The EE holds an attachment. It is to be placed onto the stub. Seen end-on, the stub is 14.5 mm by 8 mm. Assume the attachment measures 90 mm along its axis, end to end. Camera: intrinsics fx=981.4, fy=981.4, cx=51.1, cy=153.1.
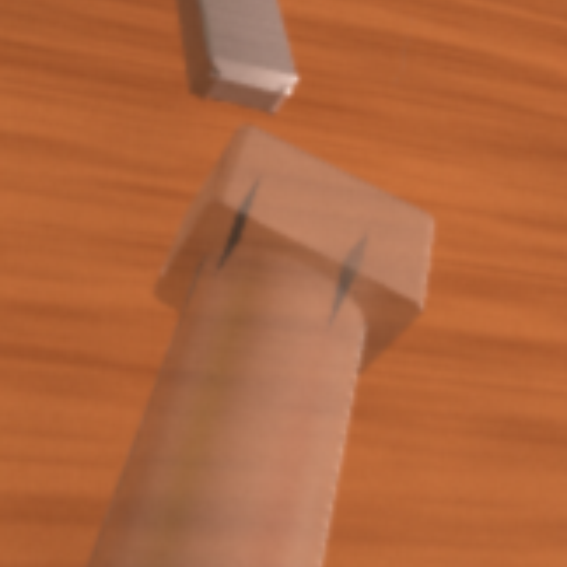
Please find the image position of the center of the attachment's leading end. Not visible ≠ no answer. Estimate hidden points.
(302, 217)
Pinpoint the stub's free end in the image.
(244, 95)
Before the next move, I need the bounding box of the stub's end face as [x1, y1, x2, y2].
[197, 70, 292, 117]
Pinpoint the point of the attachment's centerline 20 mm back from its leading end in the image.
(271, 331)
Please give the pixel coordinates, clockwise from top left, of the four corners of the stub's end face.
(214, 70), (292, 89), (273, 117), (197, 100)
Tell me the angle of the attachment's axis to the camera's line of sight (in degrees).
42
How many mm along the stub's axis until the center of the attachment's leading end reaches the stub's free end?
25 mm
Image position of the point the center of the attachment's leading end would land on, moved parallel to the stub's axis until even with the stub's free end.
(272, 84)
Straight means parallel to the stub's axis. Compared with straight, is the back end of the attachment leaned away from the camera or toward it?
Toward the camera
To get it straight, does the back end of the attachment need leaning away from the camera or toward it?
Away from the camera
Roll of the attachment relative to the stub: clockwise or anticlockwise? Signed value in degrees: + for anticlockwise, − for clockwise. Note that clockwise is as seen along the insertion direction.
1
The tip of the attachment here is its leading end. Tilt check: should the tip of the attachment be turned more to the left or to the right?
left
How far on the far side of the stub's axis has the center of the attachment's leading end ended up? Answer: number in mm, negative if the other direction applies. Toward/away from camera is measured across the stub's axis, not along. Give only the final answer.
-1
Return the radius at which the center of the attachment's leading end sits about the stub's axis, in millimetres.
4
